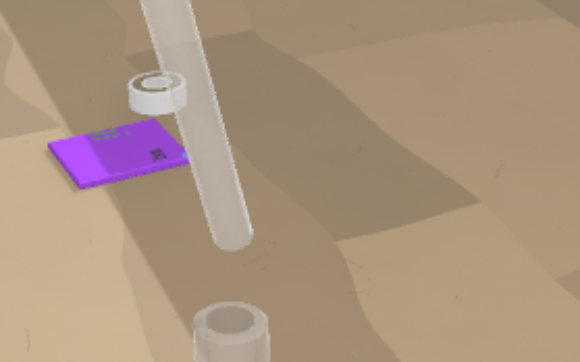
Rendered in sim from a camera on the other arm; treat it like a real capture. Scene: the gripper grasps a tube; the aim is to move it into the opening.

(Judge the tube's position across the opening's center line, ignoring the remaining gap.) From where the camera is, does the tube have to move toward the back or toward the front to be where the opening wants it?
front
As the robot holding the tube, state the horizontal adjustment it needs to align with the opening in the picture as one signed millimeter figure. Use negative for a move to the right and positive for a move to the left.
+0.7 mm
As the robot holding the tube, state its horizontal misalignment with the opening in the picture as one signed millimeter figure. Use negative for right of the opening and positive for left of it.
-0.7 mm
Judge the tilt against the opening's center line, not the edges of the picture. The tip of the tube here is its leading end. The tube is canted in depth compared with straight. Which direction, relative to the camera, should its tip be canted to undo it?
Toward the camera
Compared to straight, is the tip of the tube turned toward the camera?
No
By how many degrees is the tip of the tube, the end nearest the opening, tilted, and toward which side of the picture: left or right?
9.3° to the right
